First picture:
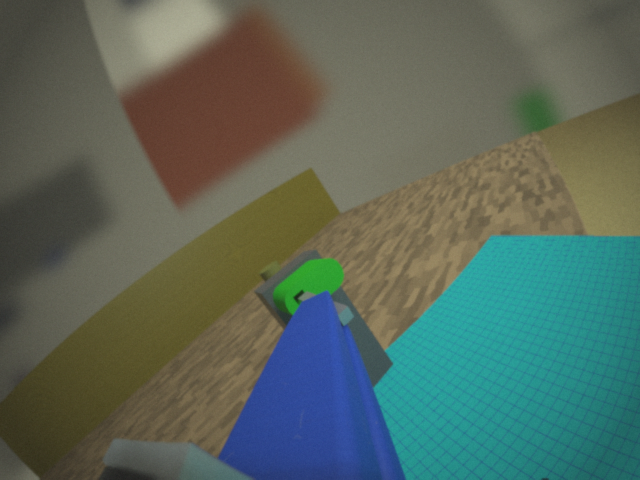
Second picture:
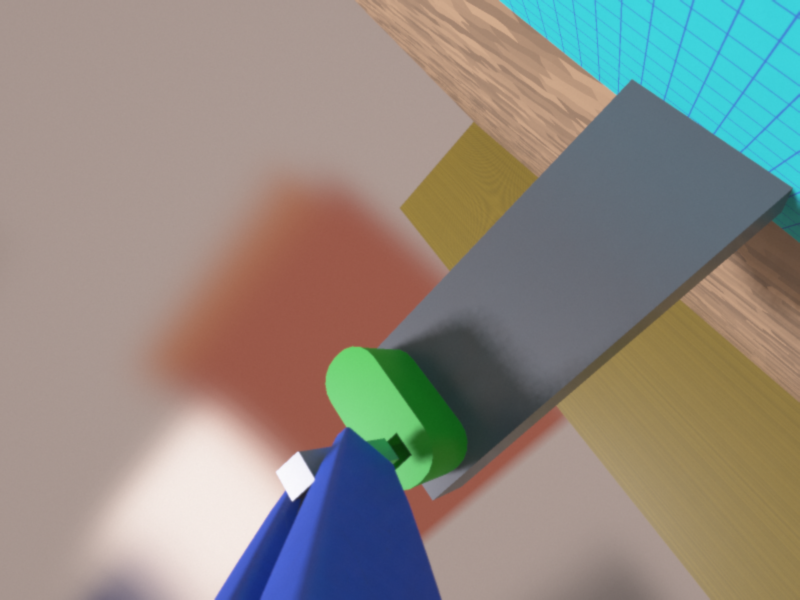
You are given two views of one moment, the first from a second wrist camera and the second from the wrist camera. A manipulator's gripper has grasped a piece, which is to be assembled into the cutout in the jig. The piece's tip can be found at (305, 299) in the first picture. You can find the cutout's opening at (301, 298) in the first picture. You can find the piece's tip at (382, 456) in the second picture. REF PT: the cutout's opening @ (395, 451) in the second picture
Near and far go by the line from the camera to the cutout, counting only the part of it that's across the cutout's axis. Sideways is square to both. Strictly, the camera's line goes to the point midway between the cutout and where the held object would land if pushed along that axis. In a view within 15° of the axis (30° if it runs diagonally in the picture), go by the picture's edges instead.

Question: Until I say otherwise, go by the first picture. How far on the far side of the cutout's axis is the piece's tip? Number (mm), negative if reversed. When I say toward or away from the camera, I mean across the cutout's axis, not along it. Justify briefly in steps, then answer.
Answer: The first picture: leading end at (305, 299), cutout at (301, 298)
The second picture: leading end at (382, 456), cutout at (395, 451)
Let g be the gap along the axis, d the offset away from the first picture's camera, and s the offset downward in the first picture
s ≈ 0.1 mm
In the first picture it looks 2.6 mm out along the axis: 0.42 g + 0.91 d = 2.6
In the second picture it looks 3.7 mm out along the axis: 0.54 g - 0.38 d - 0.75 s = 3.7
Solving: g = 6.8 mm, d = -0.3 mm
Answer: -0.3

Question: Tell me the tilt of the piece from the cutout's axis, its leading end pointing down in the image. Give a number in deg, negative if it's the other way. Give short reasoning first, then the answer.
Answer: Leading end at (305, 299)
30 mm back along its center line: (332, 310)
If it were straight, that would be at (330, 304)
The difference has a component of 5.9 px down in the image
At about 1.96 px/mm, that's 5.9 / 1.96 = 3.0 mm
Its back end leans asin(3.0 / 30) = 6° that way, so its leading end points up in the image
Answer: -6

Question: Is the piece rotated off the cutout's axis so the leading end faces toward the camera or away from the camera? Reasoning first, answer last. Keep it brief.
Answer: Leading end at (305, 299)
30 mm back along its center line: (332, 310)
If it were straight, that would be at (330, 304)
The difference has a component of 3.5 px away from the camera
At about 1.68 px/mm, that's 3.5 / 1.68 = 2.1 mm
Its back end leans asin(2.1 / 30) = 4° that way, so its leading end points toward the camera
Answer: Toward
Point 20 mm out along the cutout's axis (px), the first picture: (315, 301)
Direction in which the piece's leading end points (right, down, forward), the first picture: [-0.51, -0.01, 0.86]
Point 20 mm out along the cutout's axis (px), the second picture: (355, 462)
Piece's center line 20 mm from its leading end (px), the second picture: (346, 464)
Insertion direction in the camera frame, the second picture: [0.52, 0.12, 0.85]
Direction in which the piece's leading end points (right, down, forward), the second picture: [0.42, 0.17, 0.89]
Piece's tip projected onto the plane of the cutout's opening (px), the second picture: (395, 452)
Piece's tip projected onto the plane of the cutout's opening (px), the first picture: (300, 298)
